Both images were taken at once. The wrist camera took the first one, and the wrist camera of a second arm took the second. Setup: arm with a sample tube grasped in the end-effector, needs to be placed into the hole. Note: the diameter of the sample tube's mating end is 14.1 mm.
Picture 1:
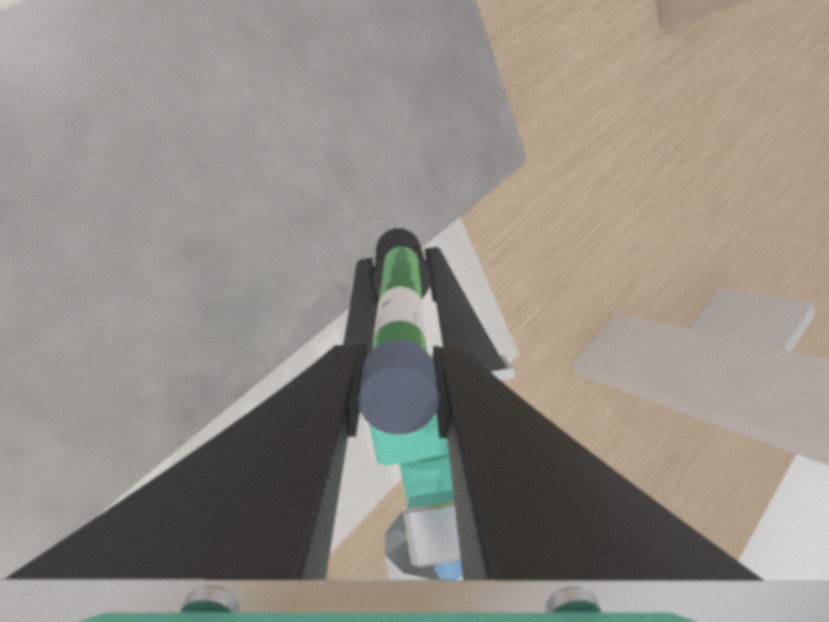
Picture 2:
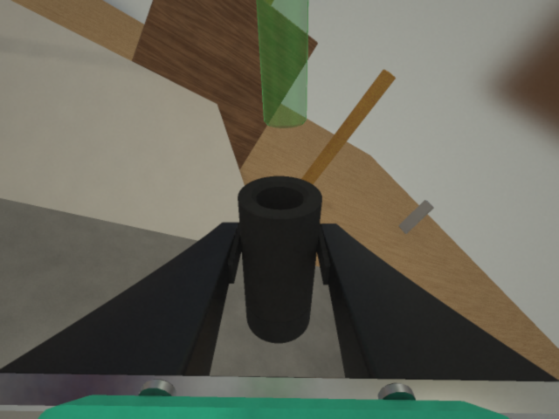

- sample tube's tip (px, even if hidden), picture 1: x=401, y=262
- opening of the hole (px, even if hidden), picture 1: x=402, y=281
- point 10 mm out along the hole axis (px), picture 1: x=403, y=287
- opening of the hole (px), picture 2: x=280, y=194
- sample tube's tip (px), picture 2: x=285, y=122
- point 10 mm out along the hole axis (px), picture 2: x=280, y=165
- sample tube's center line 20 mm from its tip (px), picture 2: x=283, y=54
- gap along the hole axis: 19 mm
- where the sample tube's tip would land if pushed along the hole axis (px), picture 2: x=284, y=174
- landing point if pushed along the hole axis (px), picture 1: x=400, y=251
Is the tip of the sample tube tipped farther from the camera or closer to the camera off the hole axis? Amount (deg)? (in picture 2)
1° farther
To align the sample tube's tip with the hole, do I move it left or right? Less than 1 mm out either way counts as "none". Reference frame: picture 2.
left
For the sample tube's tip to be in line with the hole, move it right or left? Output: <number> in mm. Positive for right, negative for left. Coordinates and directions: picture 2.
-1
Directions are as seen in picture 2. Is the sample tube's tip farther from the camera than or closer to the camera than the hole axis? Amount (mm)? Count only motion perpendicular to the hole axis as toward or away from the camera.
15 mm farther
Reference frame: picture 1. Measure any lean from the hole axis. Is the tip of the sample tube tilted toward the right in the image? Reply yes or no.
yes
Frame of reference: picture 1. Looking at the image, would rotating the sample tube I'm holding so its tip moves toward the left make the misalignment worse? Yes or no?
No
